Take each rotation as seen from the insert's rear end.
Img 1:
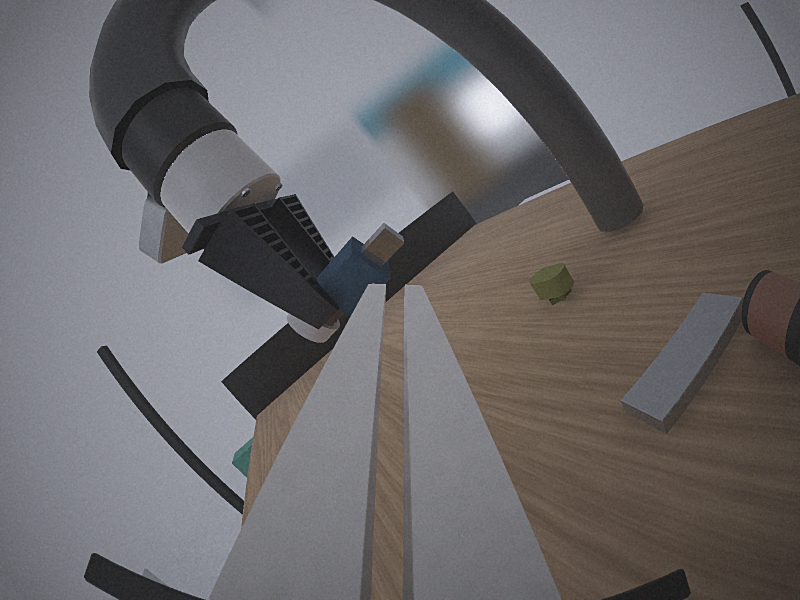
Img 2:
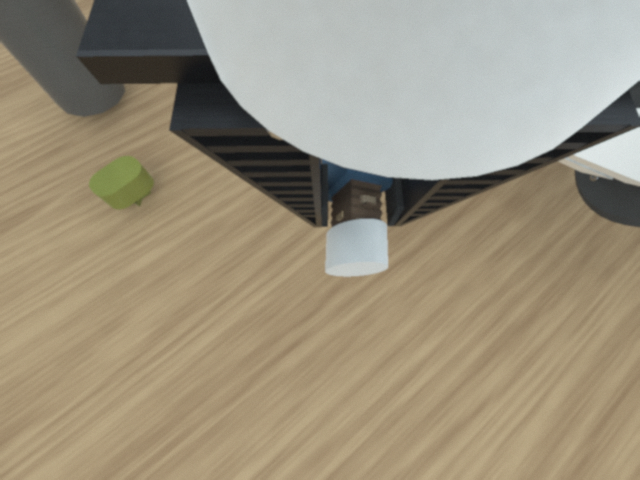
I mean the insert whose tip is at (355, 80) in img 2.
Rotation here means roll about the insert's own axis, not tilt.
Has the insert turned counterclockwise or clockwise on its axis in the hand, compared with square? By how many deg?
clockwise, 22°

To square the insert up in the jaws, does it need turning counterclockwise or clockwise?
counterclockwise
